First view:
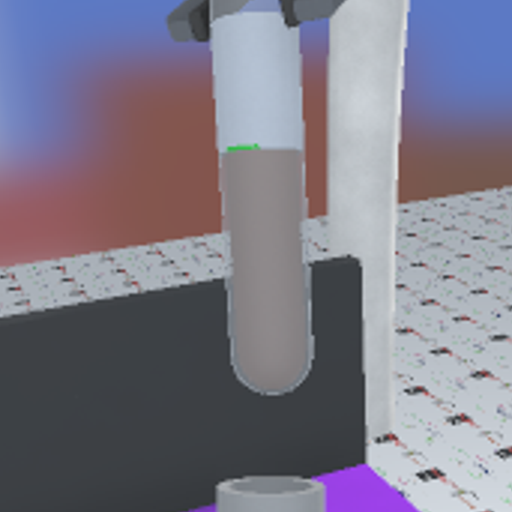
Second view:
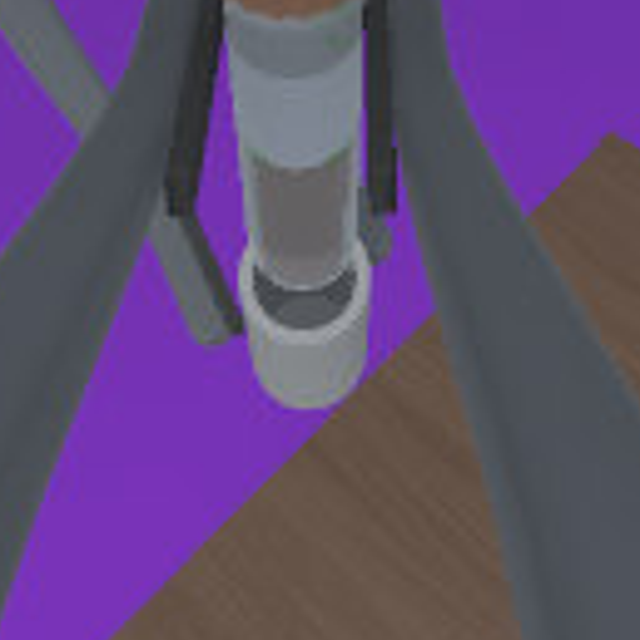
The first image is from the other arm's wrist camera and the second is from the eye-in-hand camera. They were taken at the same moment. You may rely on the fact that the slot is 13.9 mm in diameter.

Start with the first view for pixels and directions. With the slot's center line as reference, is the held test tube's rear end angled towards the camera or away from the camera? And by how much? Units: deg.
5° towards
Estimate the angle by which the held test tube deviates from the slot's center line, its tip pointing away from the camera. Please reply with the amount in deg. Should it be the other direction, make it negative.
5
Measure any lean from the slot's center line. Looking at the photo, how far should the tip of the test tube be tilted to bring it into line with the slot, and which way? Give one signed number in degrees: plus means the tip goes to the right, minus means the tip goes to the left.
-3°
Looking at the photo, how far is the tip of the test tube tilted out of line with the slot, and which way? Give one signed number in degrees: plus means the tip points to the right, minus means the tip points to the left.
3°
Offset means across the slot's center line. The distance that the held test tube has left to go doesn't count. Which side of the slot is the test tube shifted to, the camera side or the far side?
The far side, 1.4 mm.
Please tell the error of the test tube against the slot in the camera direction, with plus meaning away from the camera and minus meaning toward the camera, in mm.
+1.4 mm
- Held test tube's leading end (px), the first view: (273, 393)
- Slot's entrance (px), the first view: (270, 485)
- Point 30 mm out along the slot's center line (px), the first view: (270, 301)
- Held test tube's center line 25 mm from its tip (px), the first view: (265, 238)
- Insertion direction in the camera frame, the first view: [0.00, 0.99, 0.11]
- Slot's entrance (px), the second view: (304, 276)
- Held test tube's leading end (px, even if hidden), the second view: (303, 253)
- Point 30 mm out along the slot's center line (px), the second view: (299, 201)
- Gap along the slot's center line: 15.1 mm
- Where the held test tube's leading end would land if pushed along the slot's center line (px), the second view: (305, 288)
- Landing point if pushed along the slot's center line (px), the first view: (274, 484)
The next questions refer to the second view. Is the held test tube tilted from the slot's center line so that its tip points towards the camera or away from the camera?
Towards
